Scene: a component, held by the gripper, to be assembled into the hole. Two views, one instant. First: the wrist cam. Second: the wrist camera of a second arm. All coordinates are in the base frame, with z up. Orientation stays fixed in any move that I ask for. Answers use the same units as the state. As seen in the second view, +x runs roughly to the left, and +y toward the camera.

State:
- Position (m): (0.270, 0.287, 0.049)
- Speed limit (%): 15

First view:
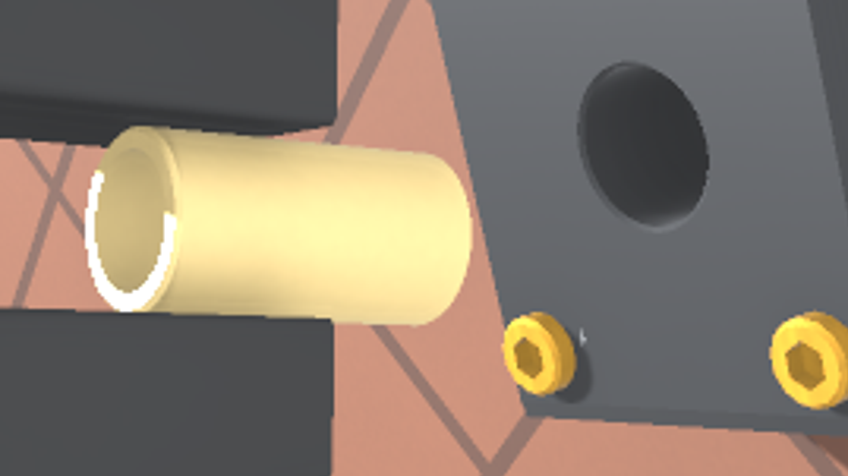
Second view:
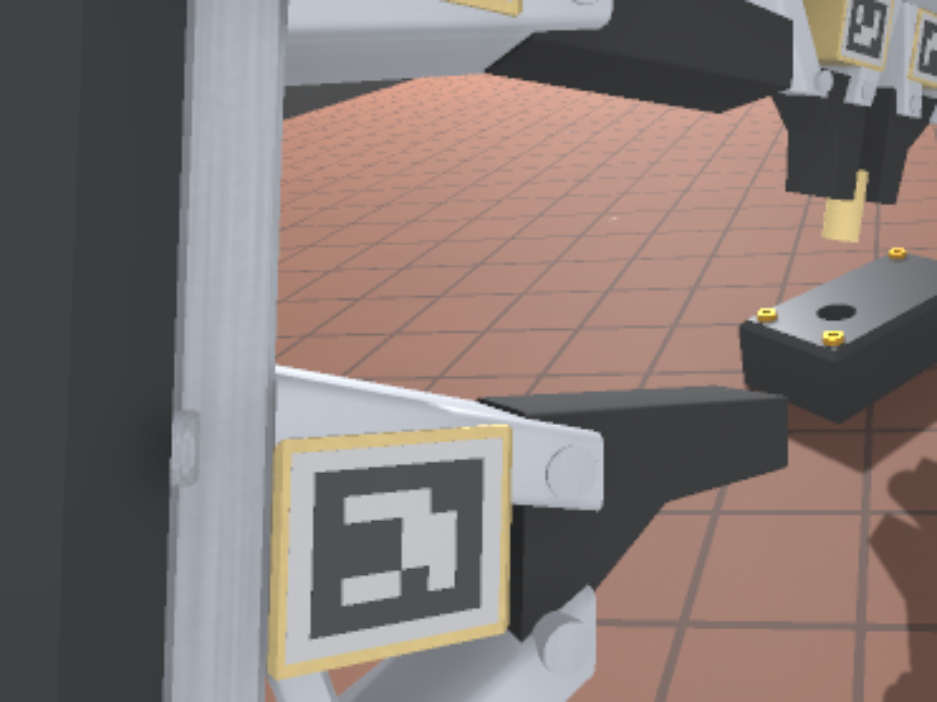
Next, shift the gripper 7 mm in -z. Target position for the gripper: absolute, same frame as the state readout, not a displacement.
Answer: (0.270, 0.287, 0.042)
